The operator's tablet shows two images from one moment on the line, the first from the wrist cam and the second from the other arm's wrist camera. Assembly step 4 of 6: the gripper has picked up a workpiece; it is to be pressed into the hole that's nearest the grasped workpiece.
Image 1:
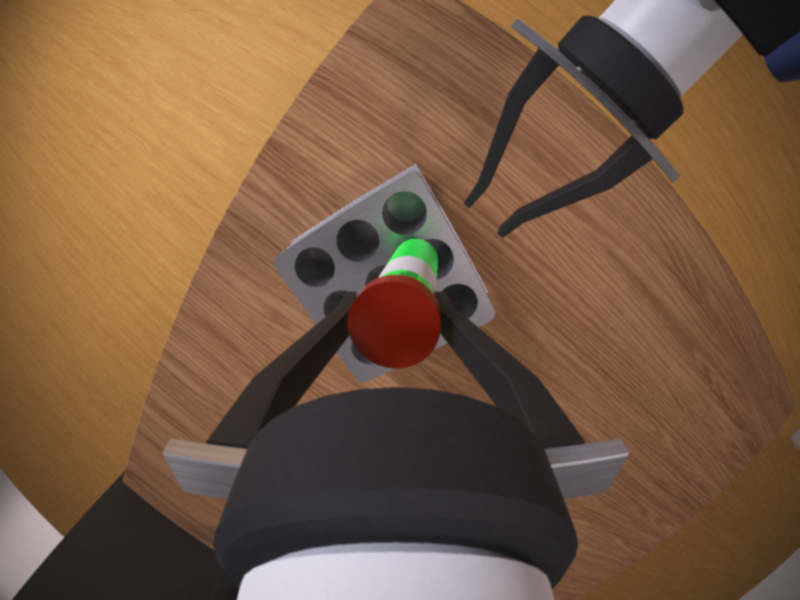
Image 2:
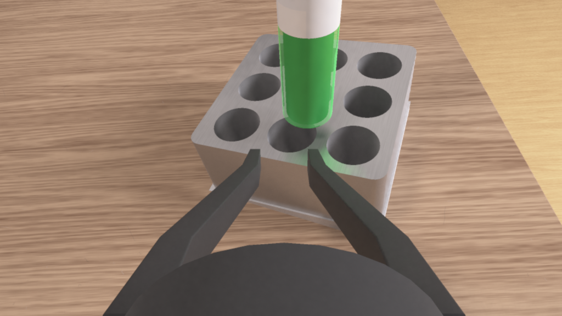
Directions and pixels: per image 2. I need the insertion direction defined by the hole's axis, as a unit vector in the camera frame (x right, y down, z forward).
[0.14, 0.63, 0.76]
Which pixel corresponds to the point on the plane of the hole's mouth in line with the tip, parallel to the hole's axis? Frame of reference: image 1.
(415, 255)
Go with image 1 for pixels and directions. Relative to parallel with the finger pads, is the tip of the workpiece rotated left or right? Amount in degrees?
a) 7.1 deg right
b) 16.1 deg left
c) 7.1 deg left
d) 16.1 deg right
a
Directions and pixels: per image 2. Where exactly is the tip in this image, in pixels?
(307, 112)
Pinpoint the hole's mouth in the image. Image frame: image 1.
(432, 259)
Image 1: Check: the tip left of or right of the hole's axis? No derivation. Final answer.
Left
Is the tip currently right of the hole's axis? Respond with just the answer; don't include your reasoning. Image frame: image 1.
No
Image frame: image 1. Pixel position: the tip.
(416, 260)
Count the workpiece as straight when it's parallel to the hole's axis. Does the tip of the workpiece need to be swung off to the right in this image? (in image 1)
No.
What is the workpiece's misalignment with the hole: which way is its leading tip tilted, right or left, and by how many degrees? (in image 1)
Right, 3.8 degrees
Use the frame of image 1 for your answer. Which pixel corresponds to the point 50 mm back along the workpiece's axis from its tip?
(409, 279)
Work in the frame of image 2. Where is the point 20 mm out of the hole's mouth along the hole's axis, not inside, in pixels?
(287, 109)
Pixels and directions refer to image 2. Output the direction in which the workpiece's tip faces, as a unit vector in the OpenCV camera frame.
[0.04, 0.63, 0.77]
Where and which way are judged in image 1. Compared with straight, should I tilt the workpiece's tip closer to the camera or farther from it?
Closer to the camera.
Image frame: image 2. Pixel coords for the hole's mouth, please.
(291, 133)
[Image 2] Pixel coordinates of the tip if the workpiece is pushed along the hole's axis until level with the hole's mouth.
(309, 126)
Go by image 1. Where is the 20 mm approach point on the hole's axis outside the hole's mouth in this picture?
(433, 268)
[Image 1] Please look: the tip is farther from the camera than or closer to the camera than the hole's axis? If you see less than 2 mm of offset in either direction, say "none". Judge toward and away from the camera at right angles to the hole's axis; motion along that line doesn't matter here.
Closer
